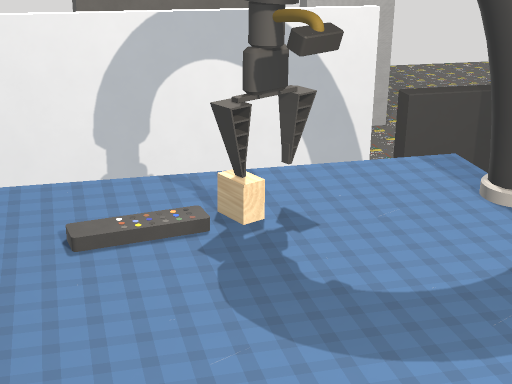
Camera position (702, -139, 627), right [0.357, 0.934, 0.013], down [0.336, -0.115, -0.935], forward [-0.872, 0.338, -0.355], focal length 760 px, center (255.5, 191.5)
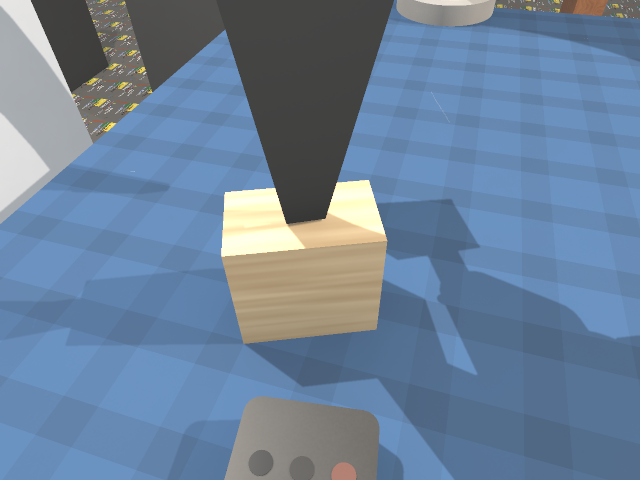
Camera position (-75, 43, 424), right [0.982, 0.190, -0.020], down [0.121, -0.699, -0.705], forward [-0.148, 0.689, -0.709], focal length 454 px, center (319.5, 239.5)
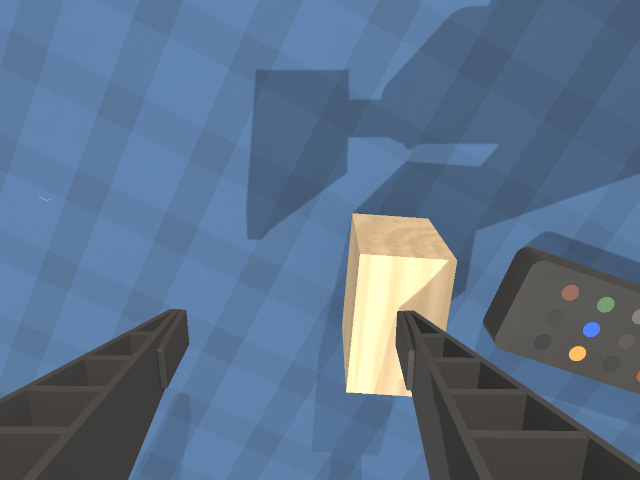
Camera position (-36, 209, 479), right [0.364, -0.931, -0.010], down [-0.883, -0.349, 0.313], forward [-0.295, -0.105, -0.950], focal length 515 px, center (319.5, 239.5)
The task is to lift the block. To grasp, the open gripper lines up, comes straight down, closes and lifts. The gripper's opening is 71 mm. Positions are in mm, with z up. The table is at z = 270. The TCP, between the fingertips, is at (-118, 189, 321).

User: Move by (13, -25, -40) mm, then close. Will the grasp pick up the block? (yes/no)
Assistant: yes

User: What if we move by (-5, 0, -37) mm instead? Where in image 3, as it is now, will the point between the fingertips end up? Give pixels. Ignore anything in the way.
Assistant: (293, 295)

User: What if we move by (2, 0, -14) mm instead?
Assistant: (296, 304)
